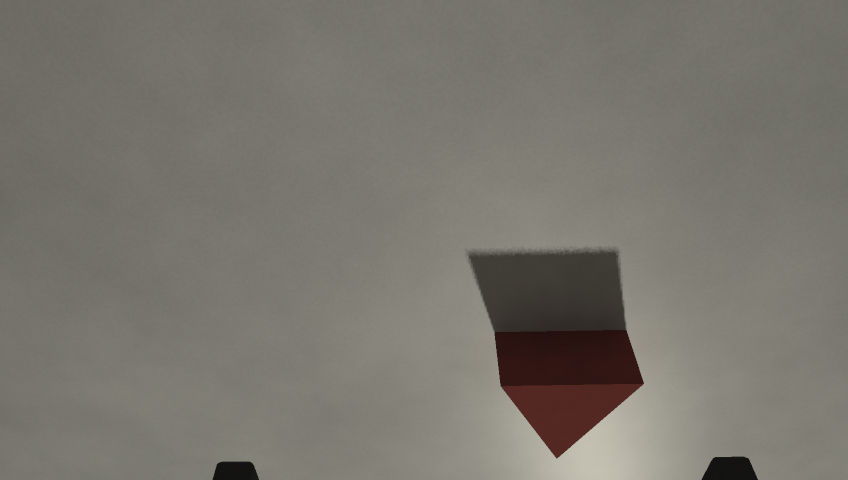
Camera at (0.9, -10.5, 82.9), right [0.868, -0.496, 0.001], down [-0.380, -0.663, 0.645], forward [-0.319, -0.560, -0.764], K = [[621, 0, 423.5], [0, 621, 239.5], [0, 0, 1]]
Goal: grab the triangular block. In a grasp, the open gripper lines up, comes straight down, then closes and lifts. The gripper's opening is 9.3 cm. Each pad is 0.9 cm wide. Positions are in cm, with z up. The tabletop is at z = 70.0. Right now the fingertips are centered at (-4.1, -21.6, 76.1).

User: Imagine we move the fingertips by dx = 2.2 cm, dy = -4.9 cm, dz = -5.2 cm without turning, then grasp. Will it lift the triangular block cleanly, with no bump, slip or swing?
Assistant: Yes

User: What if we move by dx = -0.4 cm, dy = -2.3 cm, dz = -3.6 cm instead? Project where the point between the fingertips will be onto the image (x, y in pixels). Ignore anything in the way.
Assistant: (496, 393)

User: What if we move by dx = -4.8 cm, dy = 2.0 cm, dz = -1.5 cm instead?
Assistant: (256, 430)

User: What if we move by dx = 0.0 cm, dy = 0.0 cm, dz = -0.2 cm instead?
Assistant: (479, 465)

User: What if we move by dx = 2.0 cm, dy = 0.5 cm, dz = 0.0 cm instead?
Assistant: (560, 435)

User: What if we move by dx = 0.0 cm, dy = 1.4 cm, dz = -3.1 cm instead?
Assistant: (444, 322)
